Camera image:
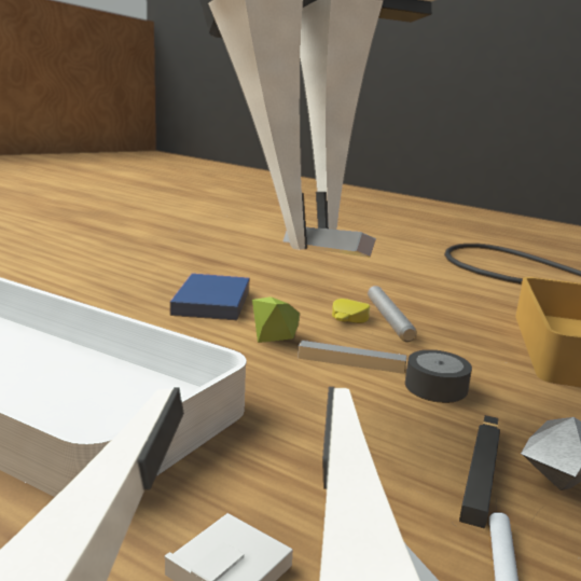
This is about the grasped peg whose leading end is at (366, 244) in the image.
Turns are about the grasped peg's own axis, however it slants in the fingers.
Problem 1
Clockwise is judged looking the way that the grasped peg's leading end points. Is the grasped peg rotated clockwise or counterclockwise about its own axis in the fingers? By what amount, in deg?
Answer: Counterclockwise, 25°

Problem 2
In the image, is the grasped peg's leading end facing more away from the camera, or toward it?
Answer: Toward

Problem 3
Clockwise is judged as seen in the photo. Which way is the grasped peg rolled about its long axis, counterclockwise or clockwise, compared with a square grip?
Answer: Clockwise

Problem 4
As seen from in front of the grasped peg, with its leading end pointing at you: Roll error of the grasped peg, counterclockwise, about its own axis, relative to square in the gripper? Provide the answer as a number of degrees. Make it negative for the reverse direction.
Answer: -25
